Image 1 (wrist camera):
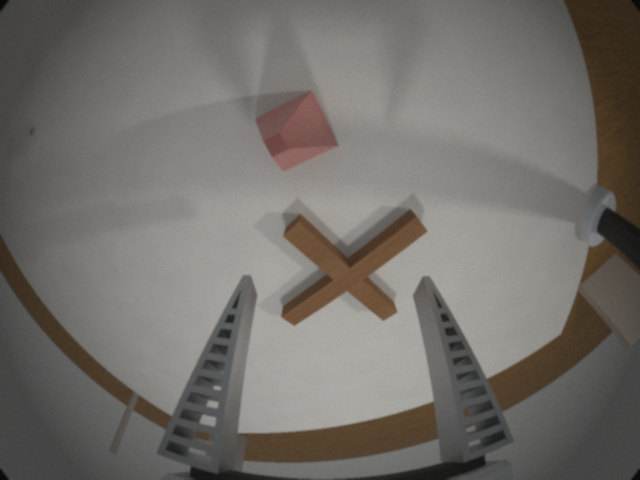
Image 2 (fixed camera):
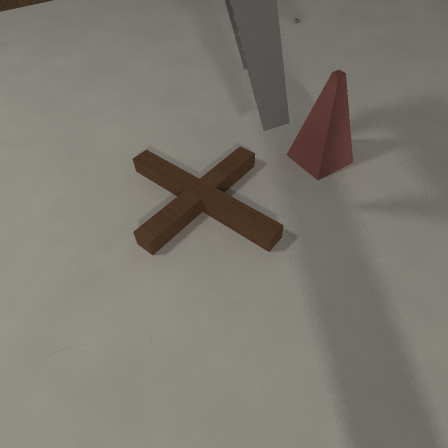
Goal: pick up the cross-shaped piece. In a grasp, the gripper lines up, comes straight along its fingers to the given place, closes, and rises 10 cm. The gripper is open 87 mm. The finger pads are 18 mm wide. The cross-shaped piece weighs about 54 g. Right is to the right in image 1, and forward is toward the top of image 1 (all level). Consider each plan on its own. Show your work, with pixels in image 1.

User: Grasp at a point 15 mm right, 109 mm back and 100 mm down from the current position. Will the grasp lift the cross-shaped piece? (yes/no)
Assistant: Open fingertips: (303, 303) and (380, 303)
Their height above the table: -6 mm
Way in: a finger hits the cross-shaped piece at (298, 322).
Answer: no

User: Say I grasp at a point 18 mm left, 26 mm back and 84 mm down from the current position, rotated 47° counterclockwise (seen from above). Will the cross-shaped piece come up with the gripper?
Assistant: Open fingertips: (278, 275) and (346, 213)
Their height above the table: 10 mm
Way in: clear.
The fingers overlap it by 9 mm from their tips.
Width at the pads: 18 mm
Once gripped, the pads press on it head-on.
Weight: about 54 g
Center of mass: (347, 274)
The pads can hold that.
Answer: Yes

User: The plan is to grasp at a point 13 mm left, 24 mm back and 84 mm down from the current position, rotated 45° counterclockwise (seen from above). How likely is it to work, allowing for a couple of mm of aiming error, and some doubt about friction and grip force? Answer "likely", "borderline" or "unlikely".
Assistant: Open fingertips: (282, 273) and (354, 212)
Their height above the table: 10 mm
Way in: clear.
The fingers overlap it by 9 mm from their tips.
Width at the pads: 18 mm
Once gripped, the pads press on it head-on.
Weight: about 54 g
Center of mass: (347, 274)
The pads can hold that.
Answer: likely
